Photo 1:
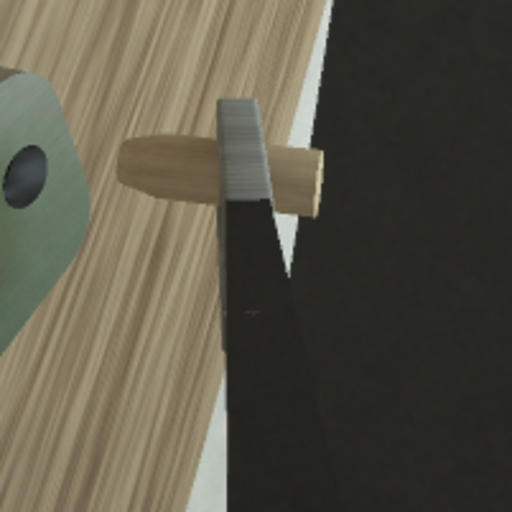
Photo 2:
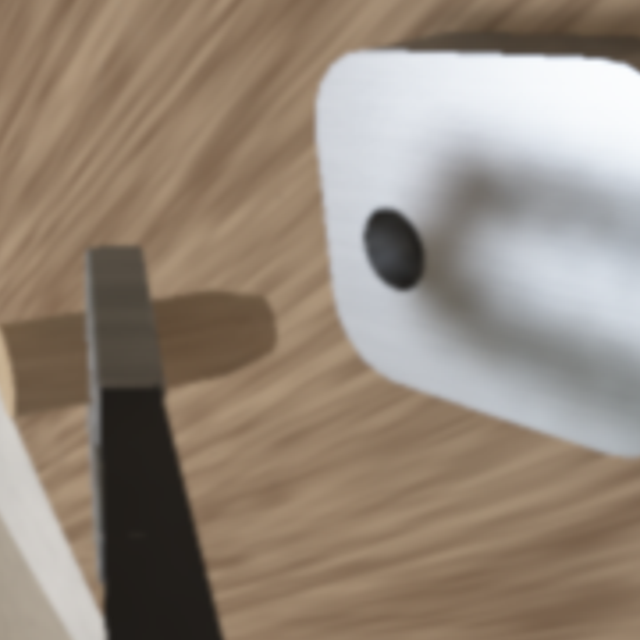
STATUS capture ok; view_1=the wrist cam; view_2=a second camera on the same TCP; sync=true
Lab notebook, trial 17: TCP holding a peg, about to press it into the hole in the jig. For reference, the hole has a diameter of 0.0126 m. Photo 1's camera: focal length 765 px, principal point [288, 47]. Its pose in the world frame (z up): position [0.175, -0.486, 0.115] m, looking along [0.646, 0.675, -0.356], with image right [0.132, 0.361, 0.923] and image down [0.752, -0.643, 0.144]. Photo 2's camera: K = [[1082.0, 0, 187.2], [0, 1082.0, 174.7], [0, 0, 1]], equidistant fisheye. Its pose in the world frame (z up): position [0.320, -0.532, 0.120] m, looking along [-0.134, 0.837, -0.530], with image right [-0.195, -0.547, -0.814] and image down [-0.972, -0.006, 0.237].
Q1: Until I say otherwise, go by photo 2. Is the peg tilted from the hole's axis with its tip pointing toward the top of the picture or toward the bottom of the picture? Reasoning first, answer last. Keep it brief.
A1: Tip at [263, 324]
30 mm back along its center line: [51, 363]
If it were straight, that would be at [73, 398]
The difference has a component of 41.2 px toward the top of the picture
At about 7.95 px/mm, that's 41.2 / 7.95 = 5.2 mm
Its rear end leans asin(5.2 / 30) = 10° that way, so its tip points toward the bottom of the picture
So: Down
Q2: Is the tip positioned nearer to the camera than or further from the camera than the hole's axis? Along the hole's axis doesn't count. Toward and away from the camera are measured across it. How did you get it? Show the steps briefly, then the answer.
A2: Photo 2: tip at [263, 324], hole at [393, 249]
Photo 1: tip at [124, 161], hole at [26, 177]
Let g be the gap along the axis, d the offset away from photo 2's camera, and s the offset downward in photo 2
s ≈ 3.0 mm
In photo 2 it looks 20.2 mm out along the axis: 0.75 g + 0.66 d - 0.01 s = 20.2
In photo 1 it looks -7.1 mm across the axis (down is positive): -0.98 d - 0.22 s = -7.1
Solving: g = 21.2 mm, d = 6.6 mm
So: Further
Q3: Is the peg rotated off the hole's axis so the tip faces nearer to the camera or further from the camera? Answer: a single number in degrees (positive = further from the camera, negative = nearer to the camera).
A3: -9
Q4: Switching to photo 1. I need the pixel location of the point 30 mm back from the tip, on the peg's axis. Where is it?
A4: [283, 179]
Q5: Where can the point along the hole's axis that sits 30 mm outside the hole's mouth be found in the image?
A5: [158, 210]
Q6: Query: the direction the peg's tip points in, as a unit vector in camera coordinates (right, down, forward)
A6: [-0.99, -0.09, 0.13]
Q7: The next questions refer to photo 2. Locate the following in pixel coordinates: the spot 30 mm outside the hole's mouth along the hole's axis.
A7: [227, 314]
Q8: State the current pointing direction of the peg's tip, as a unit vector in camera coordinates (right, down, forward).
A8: [0.93, -0.12, 0.36]
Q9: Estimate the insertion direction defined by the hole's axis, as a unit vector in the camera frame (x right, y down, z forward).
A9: [0.81, -0.24, 0.53]
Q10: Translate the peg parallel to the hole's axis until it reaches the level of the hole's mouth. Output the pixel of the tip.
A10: [373, 279]
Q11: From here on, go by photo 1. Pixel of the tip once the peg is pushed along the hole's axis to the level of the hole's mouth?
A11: [33, 140]
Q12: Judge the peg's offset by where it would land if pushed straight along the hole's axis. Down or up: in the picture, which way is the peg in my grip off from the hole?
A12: up
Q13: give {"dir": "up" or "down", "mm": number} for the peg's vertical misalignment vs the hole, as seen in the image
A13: {"dir": "up", "mm": 7.2}
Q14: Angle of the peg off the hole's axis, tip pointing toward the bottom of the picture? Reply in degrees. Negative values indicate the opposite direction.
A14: 6
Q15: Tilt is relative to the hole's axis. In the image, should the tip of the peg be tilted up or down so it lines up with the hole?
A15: up
